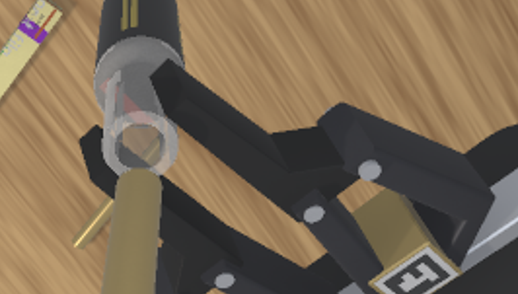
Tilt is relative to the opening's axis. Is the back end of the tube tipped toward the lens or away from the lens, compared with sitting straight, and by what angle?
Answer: Away from the lens, 6°

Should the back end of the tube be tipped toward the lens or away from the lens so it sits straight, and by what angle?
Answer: Toward the lens, 6°

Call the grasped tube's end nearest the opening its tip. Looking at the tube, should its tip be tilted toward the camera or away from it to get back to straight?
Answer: away

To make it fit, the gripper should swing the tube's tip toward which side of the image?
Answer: Left

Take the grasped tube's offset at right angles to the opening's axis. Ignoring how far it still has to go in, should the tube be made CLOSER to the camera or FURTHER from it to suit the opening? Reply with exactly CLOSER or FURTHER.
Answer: CLOSER

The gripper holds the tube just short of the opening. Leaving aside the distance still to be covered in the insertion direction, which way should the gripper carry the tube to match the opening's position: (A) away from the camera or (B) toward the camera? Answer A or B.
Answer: B

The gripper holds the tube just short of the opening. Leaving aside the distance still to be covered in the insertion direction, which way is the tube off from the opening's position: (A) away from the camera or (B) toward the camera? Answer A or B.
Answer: A
